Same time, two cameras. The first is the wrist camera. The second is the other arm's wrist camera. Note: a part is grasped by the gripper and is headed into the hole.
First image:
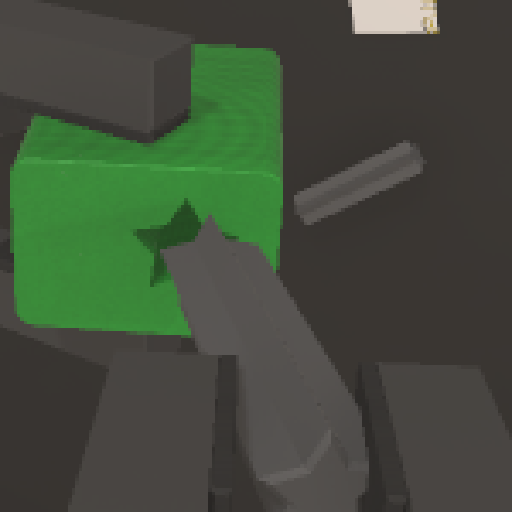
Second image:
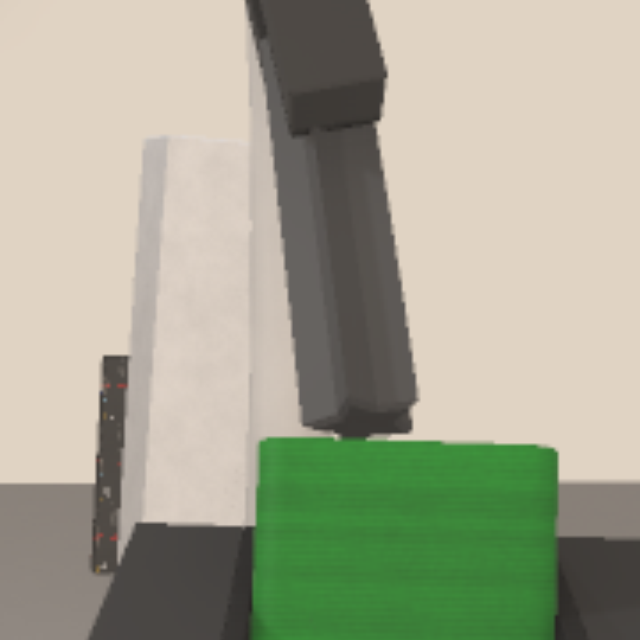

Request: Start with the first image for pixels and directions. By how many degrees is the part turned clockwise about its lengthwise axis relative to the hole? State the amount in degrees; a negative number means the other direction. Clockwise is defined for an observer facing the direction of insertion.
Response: -0.8
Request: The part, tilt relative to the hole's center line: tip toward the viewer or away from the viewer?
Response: Away
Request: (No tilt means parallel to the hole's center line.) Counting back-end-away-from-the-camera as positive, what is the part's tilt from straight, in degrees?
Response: -8.4 degrees
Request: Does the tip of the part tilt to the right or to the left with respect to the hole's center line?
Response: Left
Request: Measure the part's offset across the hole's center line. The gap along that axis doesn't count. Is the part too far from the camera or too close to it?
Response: Too close to the camera, by 2 mm.
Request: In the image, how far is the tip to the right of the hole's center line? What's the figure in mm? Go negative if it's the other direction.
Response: 3
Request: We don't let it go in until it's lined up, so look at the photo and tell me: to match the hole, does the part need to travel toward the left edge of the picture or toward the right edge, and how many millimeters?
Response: Toward the left edge, 3 mm
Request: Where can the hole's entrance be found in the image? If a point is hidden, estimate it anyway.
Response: (184, 249)
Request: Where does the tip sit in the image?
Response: (208, 260)
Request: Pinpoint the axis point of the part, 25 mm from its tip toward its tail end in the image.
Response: (249, 341)
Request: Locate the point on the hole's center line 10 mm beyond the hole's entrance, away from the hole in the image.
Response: (179, 285)
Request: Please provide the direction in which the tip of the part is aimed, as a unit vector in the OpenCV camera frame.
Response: [-0.16, -0.40, 0.90]
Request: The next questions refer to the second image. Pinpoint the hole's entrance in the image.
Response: (385, 478)
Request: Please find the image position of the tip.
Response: (365, 425)
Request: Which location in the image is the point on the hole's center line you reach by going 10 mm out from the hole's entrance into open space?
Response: (387, 389)
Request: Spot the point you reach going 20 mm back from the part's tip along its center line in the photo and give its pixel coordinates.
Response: (346, 273)
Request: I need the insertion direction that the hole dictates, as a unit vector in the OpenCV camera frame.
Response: [-0.04, 0.99, -0.15]
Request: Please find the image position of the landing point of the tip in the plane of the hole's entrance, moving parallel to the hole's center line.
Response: (364, 482)
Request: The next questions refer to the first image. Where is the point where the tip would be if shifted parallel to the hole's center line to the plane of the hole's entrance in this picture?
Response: (210, 237)
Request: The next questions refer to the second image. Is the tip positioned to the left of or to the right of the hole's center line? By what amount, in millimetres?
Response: Left, 2 mm
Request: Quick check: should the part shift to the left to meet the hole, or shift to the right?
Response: It should shift to the right.
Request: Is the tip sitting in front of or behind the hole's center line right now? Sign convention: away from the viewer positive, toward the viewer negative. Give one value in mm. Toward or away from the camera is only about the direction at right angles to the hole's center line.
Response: 4
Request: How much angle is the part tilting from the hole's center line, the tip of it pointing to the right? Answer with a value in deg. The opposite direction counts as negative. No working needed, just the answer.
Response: 8.0
